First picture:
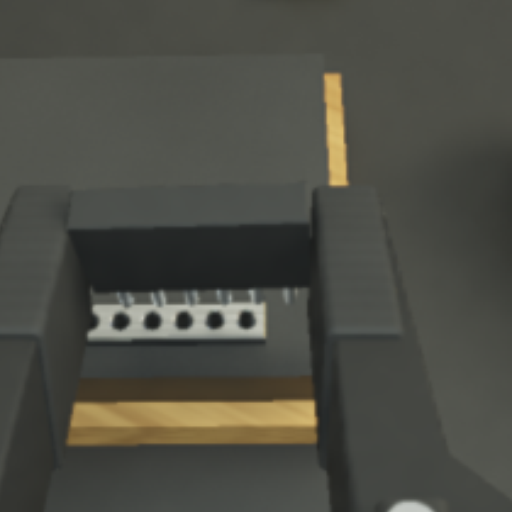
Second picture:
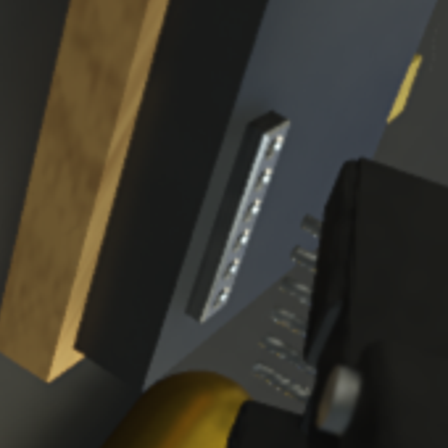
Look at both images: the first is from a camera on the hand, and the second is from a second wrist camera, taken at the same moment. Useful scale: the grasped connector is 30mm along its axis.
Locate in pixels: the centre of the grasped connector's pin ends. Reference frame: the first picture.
(208, 300)

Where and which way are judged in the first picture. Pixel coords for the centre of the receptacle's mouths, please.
(167, 320)

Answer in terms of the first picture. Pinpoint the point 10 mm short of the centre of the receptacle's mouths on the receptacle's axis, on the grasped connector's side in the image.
(161, 294)

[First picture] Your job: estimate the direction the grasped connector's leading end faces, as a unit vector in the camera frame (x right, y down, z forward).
[0.06, 0.57, 0.82]

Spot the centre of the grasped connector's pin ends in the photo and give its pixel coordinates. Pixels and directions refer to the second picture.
(278, 296)

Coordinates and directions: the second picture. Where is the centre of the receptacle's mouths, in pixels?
(245, 226)

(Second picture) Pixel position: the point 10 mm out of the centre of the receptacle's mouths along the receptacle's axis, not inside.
(307, 263)

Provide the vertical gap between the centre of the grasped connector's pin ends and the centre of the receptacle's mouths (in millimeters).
7.9 mm

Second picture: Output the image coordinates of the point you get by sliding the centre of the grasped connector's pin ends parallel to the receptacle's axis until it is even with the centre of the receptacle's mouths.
(230, 267)

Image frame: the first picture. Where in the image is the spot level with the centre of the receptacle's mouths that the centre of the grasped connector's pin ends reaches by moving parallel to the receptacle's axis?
(211, 320)

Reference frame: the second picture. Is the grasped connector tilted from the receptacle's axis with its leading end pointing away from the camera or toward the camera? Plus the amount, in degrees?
away, 1 degree

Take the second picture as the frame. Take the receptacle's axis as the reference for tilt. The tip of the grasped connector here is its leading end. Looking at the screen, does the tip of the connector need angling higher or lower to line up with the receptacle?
Higher

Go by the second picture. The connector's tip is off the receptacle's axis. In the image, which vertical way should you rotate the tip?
Up

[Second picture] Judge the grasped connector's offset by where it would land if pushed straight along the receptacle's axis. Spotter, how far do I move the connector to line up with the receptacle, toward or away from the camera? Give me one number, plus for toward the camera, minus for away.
+4.1 mm

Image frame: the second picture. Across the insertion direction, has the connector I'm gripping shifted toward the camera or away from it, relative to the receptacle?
It has shifted away from the camera.

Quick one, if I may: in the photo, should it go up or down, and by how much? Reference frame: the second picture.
Up, 5.8 mm

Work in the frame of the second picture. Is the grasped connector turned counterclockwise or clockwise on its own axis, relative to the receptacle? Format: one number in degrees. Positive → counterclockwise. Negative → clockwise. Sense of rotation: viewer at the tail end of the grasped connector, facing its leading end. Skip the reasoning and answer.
0

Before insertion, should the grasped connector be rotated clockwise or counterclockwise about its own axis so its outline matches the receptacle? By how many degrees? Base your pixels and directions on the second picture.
0 degrees
